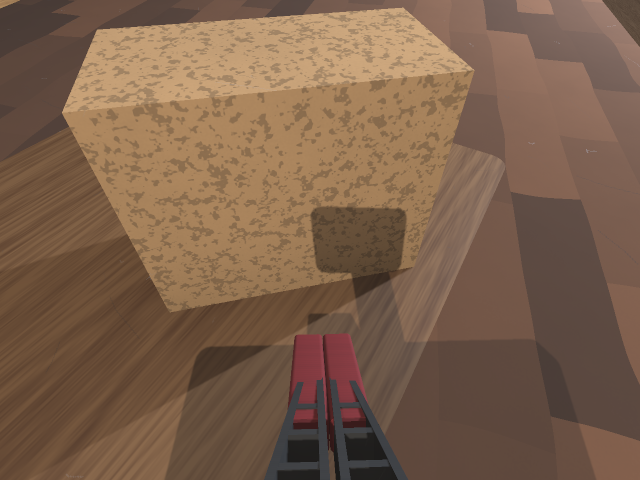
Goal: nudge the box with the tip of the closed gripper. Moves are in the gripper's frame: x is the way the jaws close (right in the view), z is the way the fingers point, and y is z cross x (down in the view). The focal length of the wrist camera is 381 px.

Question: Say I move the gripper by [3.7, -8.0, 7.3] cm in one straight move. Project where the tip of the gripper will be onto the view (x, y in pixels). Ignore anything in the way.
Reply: [391, 120]

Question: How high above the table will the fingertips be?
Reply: 4.5 cm

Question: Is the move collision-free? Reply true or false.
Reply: false
